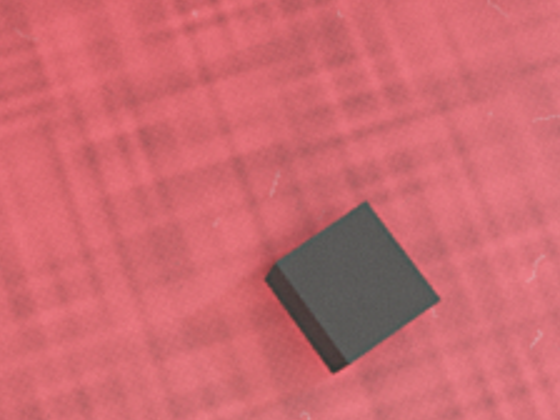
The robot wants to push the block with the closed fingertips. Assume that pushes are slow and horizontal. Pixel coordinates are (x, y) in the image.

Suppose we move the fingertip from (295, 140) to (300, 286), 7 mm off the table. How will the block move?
It slides, and turns counterclockwise by about 20° (seen from above).

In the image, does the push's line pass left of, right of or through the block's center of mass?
Left of it

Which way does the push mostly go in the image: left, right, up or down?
down
